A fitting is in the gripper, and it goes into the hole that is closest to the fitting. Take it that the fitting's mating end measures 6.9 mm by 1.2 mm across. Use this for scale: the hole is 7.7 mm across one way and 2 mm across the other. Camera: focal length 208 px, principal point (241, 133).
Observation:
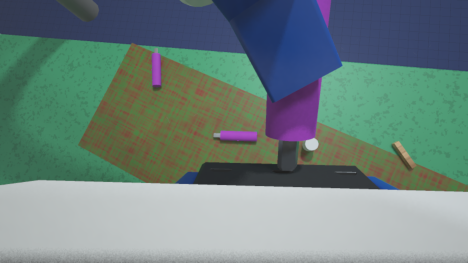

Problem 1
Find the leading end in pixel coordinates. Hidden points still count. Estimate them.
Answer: (287, 169)

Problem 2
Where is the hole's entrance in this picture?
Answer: (283, 171)

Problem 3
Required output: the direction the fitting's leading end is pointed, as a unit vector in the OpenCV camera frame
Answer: [0.00, 0.95, 0.31]

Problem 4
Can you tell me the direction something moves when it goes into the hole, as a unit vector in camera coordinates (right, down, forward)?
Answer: [-0.01, 0.95, 0.31]

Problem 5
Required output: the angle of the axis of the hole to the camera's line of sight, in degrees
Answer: 62

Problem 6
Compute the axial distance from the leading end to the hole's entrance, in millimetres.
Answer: 2

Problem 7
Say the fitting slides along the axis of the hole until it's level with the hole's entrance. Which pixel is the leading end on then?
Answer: (286, 174)

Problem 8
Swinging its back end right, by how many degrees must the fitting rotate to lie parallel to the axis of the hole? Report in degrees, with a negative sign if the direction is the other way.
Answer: +1

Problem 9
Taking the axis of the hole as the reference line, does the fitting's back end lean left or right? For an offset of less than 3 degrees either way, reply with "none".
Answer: none

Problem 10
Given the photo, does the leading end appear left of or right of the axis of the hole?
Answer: right

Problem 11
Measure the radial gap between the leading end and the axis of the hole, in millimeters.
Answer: 2
